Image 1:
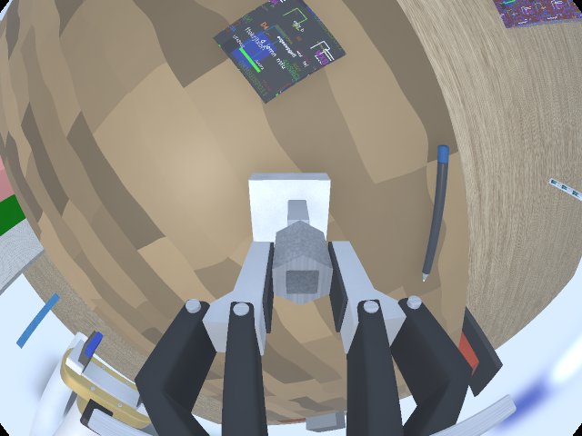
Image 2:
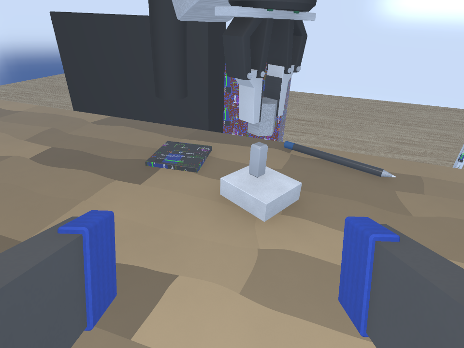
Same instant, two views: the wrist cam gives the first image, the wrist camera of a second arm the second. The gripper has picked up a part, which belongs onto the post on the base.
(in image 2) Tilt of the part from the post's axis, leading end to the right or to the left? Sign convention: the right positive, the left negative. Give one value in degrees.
0
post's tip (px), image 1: (298, 231)
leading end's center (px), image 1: (299, 243)
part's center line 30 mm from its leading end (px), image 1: (302, 282)
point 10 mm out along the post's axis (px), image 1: (299, 240)
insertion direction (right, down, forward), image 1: [0.00, -0.43, 0.90]
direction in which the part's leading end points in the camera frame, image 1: [0.00, -0.43, 0.90]
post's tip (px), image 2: (259, 144)
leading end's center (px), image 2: (260, 131)
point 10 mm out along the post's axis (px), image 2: (260, 134)
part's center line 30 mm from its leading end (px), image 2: (263, 100)
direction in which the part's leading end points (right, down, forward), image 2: [-0.04, 0.88, 0.48]
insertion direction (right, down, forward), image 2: [-0.04, 0.87, 0.49]
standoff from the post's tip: 13 mm
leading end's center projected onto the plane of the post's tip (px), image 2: (259, 144)
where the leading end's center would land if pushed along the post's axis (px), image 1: (298, 231)
